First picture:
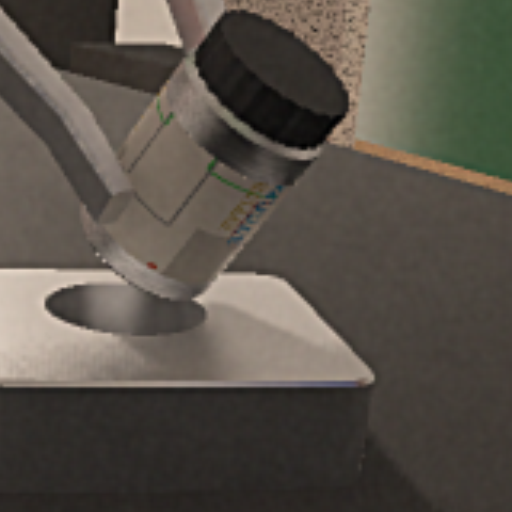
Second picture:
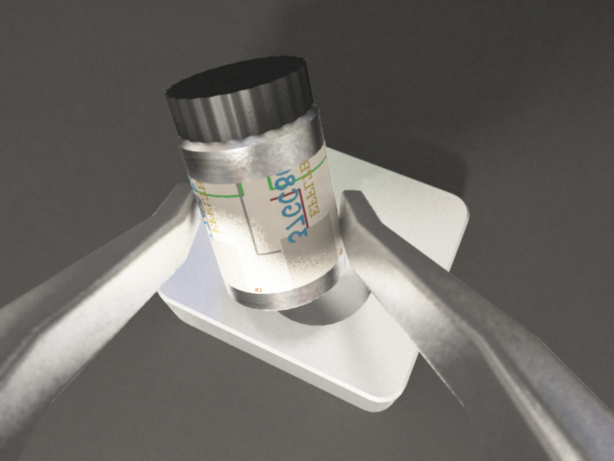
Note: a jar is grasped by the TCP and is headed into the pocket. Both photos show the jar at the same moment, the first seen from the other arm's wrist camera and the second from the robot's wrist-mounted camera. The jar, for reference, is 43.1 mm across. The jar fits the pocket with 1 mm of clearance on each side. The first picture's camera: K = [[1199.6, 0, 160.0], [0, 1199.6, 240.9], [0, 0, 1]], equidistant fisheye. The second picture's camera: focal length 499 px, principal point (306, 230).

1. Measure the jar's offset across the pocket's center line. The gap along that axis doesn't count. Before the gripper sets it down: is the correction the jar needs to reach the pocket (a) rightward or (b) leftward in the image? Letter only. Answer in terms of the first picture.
b
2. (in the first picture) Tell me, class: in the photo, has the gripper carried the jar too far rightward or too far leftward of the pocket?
It has carried it too far rightward.
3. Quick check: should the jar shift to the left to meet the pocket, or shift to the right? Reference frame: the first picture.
It should shift to the left.
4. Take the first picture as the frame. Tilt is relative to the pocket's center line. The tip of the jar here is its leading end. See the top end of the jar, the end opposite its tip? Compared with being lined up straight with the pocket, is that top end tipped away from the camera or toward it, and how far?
Toward the camera, 22 degrees.
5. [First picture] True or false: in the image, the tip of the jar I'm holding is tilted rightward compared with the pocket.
False
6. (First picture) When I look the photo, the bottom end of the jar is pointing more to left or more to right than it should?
left
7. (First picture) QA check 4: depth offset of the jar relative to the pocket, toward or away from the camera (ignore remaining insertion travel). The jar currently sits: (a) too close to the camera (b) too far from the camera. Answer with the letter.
b
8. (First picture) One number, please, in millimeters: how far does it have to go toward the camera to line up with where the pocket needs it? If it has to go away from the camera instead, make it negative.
+13 mm
